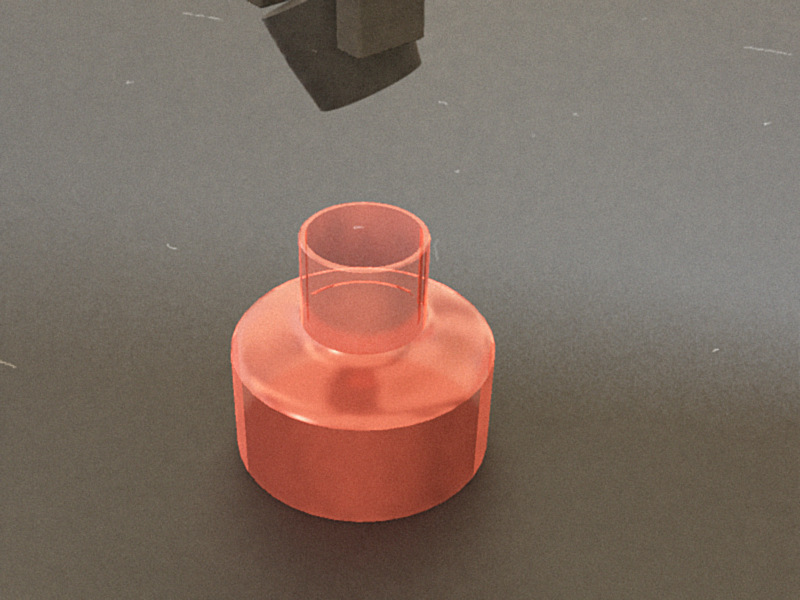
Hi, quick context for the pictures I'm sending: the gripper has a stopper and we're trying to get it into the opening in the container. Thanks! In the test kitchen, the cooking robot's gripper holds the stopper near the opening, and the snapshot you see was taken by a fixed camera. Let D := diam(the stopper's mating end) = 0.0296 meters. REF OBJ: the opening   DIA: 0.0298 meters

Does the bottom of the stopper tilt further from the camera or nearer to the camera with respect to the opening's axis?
nearer

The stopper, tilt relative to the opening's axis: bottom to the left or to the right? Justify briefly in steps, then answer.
Bottom at [370, 85]
20 mm back along its center line: [332, 4]
If it were straight, that would be at [371, 1]
The difference has a component of 39.7 px to the left
At about 4.54 px/mm, that's 39.7 / 4.54 = 8.7 mm
Its back end leans asin(8.7 / 20) = 26° that way, so its bottom points to the right
So: right

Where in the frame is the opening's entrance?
[364, 234]

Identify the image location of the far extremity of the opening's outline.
[364, 204]

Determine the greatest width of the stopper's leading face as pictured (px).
112

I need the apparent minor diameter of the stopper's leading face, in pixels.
17

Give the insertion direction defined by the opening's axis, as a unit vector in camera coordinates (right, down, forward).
[-0.03, 0.82, 0.58]

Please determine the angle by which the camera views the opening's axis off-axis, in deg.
58

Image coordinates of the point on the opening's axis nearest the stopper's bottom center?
[365, 84]

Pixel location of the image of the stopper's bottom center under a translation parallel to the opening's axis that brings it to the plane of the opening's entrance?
[369, 235]

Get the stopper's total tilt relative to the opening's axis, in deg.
30
